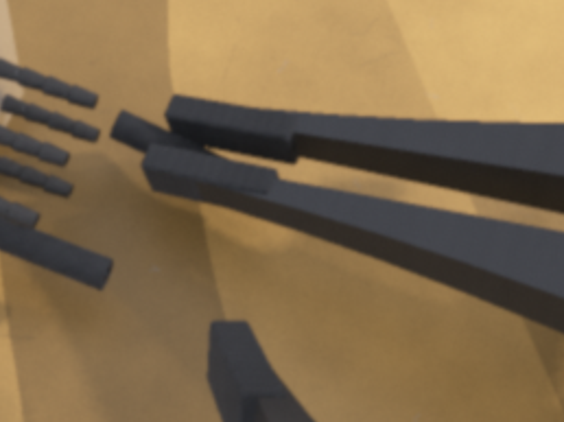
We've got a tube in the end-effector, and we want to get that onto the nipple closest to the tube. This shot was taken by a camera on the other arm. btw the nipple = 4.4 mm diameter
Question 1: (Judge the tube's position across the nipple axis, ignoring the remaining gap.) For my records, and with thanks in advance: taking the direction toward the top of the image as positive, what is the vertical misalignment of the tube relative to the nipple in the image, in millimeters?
+4.2 mm
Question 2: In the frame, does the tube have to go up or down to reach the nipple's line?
It has to go down in the frame.
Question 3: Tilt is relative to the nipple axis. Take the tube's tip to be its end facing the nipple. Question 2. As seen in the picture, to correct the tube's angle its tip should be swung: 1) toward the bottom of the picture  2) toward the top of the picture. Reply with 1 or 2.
1
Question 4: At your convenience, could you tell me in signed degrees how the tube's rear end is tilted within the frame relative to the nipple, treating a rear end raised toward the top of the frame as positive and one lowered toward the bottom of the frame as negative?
-5°
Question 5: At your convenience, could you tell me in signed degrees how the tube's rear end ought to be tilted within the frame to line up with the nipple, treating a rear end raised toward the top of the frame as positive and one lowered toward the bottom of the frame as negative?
+5°
